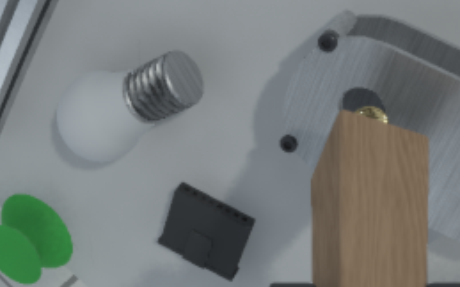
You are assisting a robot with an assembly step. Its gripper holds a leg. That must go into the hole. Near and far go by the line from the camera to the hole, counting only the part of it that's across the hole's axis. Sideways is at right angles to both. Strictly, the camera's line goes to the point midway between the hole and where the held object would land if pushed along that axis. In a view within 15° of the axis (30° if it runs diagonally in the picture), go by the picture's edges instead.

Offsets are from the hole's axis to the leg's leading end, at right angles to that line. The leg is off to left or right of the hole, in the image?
Right

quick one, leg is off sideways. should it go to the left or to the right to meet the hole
to the left

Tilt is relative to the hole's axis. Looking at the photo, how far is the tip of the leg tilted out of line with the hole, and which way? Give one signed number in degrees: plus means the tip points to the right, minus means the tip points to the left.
-15°

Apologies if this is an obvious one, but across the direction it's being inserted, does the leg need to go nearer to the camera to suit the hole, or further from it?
nearer

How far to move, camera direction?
0.8 mm toward the camera.
